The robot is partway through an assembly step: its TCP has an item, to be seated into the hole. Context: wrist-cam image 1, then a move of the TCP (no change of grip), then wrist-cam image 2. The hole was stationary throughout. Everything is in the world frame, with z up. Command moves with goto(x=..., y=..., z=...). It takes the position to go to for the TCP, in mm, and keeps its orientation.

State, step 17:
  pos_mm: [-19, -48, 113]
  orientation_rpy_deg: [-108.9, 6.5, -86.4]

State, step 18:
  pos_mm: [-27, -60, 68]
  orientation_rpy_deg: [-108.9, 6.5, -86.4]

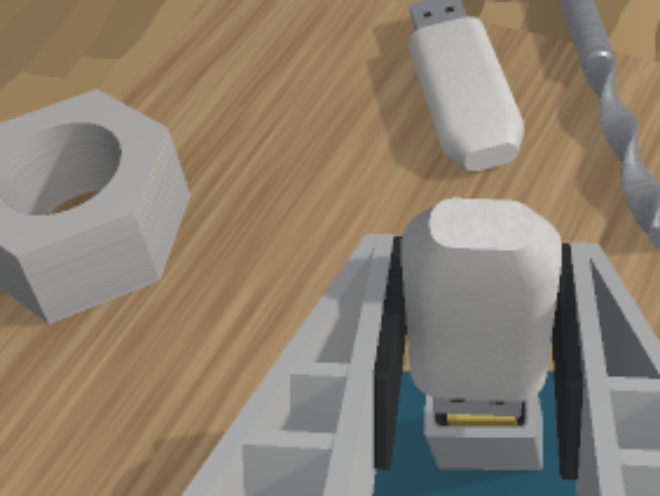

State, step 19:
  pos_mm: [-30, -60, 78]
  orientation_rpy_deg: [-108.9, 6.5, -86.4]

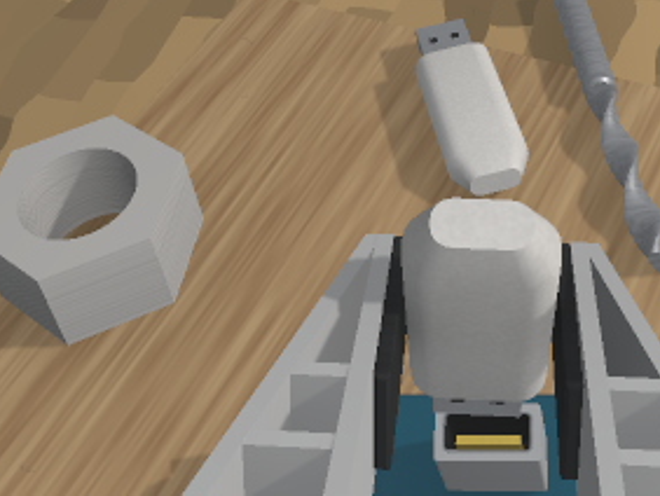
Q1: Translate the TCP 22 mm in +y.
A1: goto(x=-30, y=-38, z=78)
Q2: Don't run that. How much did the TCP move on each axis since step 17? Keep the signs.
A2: [-11, -12, -35]
